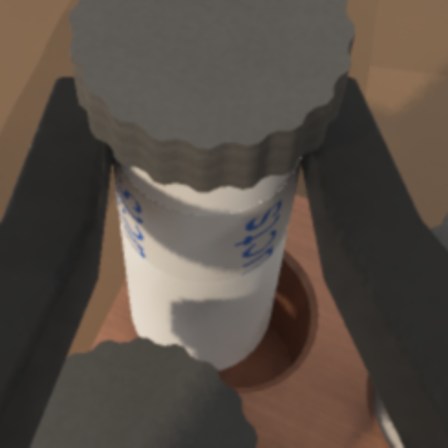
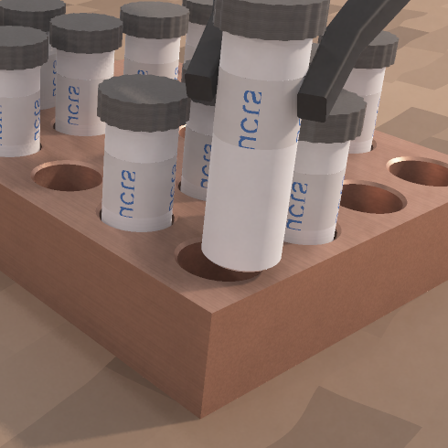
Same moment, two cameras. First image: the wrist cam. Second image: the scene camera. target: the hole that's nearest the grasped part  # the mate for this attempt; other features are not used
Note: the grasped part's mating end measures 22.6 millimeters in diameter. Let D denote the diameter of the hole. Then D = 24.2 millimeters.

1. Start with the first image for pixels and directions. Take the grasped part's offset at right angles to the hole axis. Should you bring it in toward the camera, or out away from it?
Out away from it
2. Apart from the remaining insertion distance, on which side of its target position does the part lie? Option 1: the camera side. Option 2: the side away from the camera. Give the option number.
1
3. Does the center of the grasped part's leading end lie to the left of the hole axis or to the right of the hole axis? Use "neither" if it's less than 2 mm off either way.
left
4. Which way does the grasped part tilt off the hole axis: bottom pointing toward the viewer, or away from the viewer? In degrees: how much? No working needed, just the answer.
0 degrees
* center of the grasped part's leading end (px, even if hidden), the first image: (200, 302)
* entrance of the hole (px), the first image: (237, 309)
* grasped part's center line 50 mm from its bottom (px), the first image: (206, 149)
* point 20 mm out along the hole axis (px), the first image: (243, 260)
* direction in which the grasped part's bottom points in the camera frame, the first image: [0.00, 0.62, 0.79]
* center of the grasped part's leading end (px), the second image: (240, 253)
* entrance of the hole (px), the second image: (219, 257)
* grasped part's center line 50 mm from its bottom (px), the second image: (260, 88)
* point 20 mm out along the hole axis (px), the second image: (226, 196)
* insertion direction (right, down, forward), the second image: [-0.02, 0.91, 0.42]
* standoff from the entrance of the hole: 3.0 mm
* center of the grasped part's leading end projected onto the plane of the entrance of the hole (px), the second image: (239, 263)
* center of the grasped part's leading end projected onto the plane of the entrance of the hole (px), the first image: (200, 309)
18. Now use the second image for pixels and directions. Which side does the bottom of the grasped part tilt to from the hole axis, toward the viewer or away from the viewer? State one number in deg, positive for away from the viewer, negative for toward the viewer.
0
